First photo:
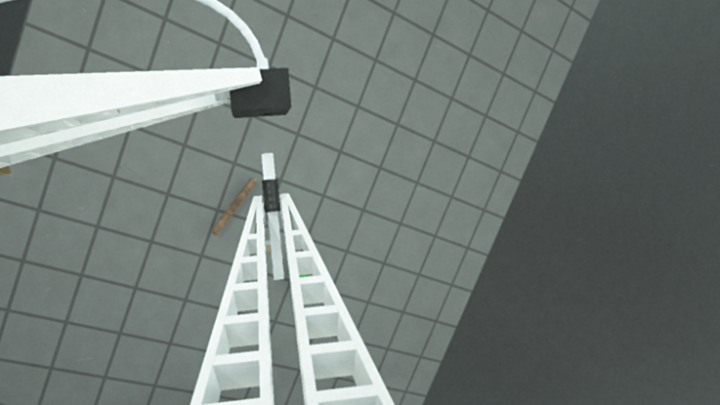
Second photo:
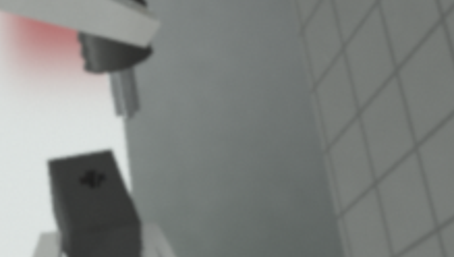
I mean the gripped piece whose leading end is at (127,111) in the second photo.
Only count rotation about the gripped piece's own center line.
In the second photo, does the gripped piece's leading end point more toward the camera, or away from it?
away
